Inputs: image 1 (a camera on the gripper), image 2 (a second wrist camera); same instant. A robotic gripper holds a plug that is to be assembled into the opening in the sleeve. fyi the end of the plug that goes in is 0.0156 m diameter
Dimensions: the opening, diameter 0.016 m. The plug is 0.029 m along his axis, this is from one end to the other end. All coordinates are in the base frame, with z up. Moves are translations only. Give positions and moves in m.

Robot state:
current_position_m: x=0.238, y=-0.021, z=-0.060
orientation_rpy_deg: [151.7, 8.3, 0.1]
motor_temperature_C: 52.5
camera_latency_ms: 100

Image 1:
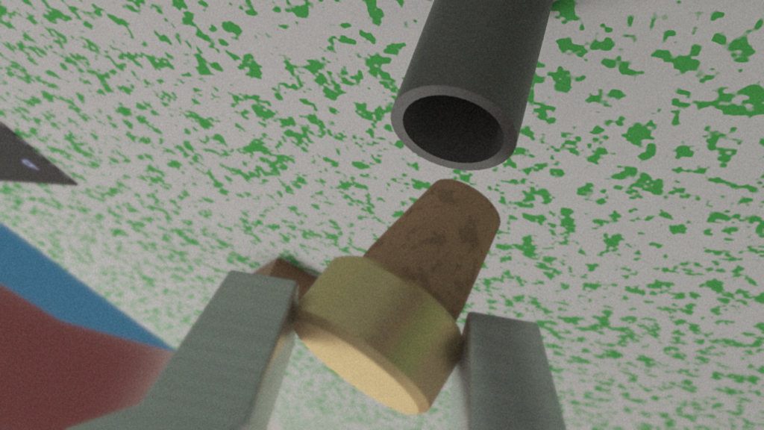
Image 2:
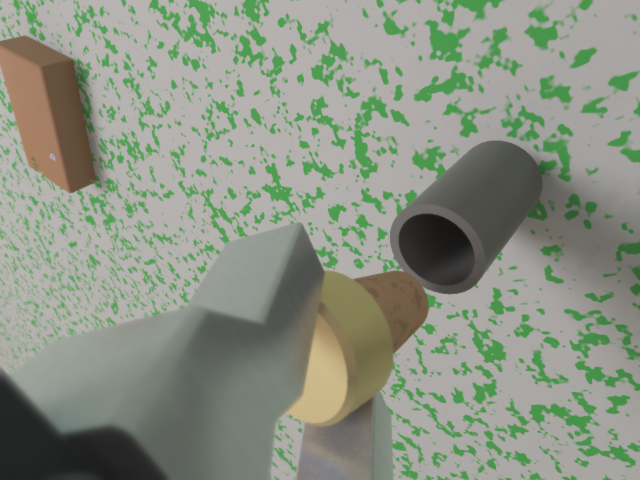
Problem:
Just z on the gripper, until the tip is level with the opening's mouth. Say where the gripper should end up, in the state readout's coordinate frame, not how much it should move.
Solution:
x=0.238, y=-0.021, z=-0.070

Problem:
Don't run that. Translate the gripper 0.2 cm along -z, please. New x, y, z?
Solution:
x=0.238, y=-0.021, z=-0.062
